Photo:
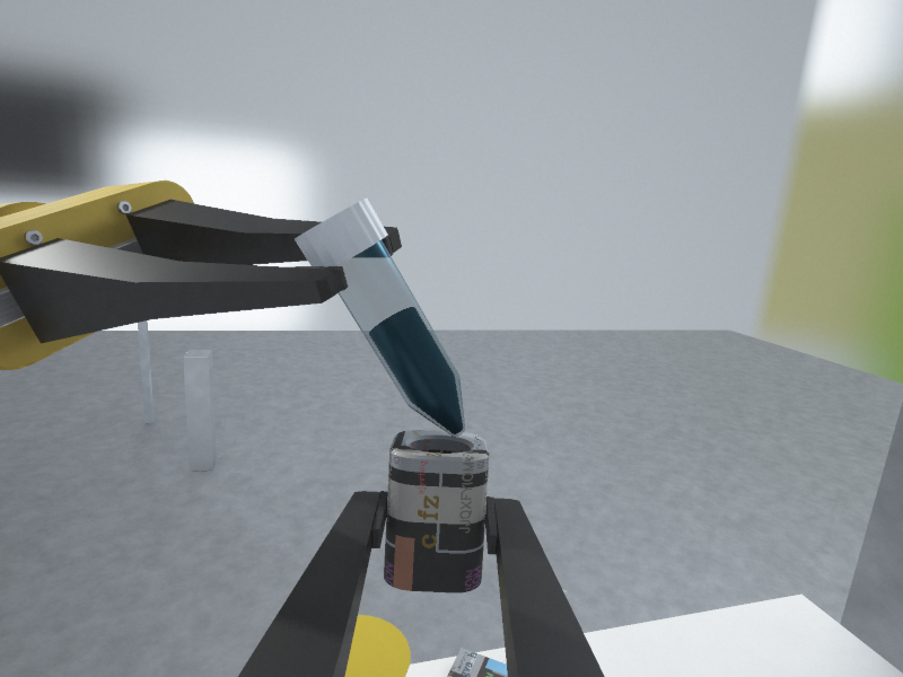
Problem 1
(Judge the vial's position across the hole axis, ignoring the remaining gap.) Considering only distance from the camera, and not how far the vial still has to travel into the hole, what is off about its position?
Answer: It is too far from the camera

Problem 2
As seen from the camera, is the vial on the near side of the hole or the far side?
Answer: far

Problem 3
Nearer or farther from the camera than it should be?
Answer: farther

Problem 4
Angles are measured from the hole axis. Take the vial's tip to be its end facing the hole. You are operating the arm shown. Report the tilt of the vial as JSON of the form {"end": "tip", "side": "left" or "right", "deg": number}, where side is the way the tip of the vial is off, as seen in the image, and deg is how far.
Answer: {"end": "tip", "side": "right", "deg": 31}

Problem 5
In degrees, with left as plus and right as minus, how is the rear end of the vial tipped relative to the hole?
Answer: +31°

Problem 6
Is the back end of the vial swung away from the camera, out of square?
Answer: No

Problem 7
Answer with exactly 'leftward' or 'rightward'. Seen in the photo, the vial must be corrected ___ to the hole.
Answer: leftward
